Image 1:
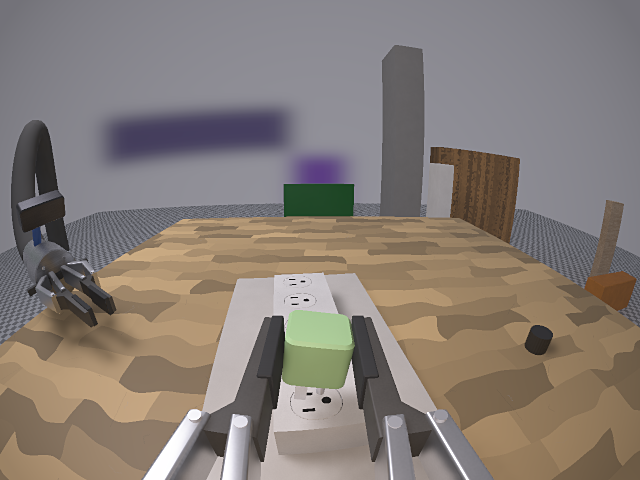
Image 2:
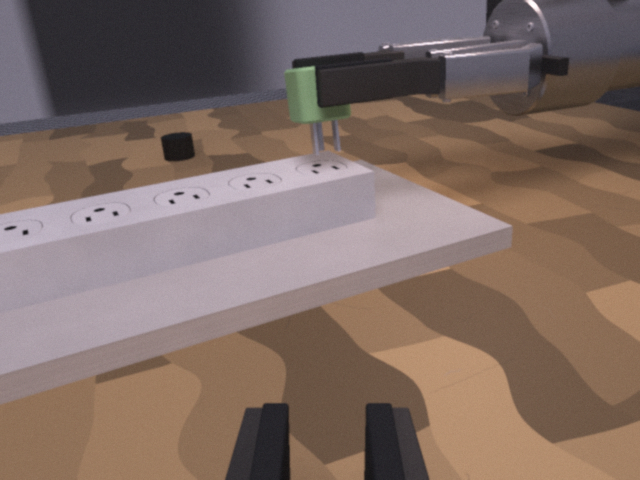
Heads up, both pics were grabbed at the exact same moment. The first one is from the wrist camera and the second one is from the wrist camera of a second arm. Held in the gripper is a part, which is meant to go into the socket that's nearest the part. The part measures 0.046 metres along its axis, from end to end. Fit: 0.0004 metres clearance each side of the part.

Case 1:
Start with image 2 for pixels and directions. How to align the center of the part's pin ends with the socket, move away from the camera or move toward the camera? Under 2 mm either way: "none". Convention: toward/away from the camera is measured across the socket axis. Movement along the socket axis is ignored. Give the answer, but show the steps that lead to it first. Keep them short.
Image 2: tip at (324, 151), socket at (321, 167)
Image 1: tip at (309, 391), socket at (316, 401)
Let g be the gap along the axis, d the offset away from image 2's camera, and s the offset to the right in image 2
s ≈ 2.2 mm
In image 2 it looks 8.8 mm out along the axis: 0.96 g + 0.28 d = 8.8
In image 1 it looks -3.9 mm across the axis (right is positive): 0.95 d - 0.31 s = -3.9
Solving: g = 10.2 mm, d = -3.4 mm
Final answer: Away

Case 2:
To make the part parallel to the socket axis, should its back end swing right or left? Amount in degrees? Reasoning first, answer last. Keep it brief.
Tip at (324, 151)
30 mm back along its center line: (317, 97)
If it were straight, that would be at (320, 97)
The difference has a component of 2.4 px left
At about 1.83 px/mm, that's 2.4 / 1.83 = 1.3 mm
Its back end leans asin(1.3 / 30) = 2° that way, so its tip points right
Final answer: Right, 2°

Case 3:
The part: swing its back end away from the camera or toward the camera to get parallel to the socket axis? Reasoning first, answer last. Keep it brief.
If it were straight, the part would be seen about 75° from end-on
It's seen about 82° from end-on
Its back end leans 82 - 75 = 7° away from the camera, so its tip points toward the camera
Final answer: Toward

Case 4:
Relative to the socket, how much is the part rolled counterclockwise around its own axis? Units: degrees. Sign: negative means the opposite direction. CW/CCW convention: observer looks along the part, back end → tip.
-7

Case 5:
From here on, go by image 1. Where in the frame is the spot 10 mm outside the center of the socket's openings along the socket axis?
(316, 390)

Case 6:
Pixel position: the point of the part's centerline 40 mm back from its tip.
(318, 337)

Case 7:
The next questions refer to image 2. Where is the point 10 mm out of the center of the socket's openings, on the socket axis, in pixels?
(320, 150)

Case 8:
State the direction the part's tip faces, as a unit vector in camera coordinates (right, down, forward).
[0.11, 0.95, 0.28]

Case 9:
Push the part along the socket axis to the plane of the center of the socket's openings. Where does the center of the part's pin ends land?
(325, 169)

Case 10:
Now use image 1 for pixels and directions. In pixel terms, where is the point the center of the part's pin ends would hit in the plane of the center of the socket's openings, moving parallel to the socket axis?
(309, 402)
